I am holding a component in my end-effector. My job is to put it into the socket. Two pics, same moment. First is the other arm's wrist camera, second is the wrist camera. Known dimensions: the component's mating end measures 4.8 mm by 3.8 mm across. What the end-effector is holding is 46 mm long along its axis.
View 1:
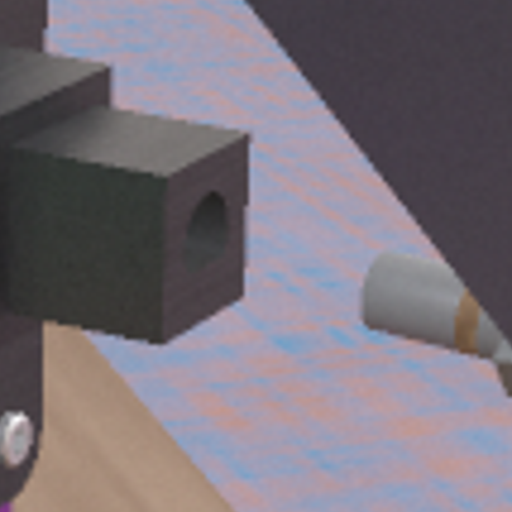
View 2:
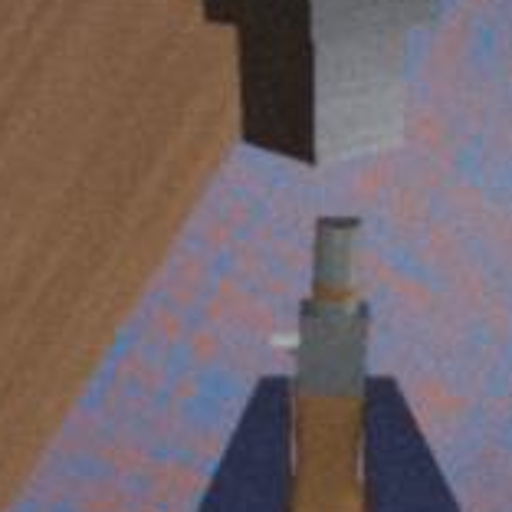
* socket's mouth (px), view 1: (206, 238)
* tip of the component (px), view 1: (378, 289)
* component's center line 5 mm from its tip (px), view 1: (454, 308)
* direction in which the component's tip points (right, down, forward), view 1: [-0.85, -0.29, 0.45]
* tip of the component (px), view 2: (339, 220)
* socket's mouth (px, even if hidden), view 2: (322, 143)
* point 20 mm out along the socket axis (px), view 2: (324, 341)
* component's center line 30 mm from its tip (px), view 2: (326, 471)
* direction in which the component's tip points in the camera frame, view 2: [0.05, -0.90, -0.44]
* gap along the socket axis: 9 mm
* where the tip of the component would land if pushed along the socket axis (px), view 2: (339, 129)
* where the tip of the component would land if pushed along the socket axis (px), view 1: (240, 261)
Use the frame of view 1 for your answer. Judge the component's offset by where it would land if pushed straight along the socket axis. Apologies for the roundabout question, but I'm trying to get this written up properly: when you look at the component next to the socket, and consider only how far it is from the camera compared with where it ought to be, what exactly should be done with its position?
Move it closer to the camera
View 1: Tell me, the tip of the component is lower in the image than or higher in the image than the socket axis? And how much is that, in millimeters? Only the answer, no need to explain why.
lower, 1 mm
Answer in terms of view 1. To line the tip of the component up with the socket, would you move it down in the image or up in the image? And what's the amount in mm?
up, 1 mm
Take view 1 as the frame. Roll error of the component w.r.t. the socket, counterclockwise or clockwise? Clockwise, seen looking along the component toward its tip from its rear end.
counterclockwise
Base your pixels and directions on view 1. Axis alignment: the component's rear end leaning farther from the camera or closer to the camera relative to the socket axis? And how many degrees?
closer, 1°
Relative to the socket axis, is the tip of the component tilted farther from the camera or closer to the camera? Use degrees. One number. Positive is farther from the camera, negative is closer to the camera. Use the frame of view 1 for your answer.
1
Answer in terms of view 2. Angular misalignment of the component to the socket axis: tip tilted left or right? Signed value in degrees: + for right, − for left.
3
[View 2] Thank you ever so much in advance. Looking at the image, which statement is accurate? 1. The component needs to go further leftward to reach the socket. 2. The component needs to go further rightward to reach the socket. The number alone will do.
1
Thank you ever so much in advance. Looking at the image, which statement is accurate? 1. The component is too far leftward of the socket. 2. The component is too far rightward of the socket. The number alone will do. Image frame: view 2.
2
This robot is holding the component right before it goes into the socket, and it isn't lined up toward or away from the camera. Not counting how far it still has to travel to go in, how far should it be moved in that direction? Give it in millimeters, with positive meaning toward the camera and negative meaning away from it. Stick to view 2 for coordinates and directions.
+5 mm
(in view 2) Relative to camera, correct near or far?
Near
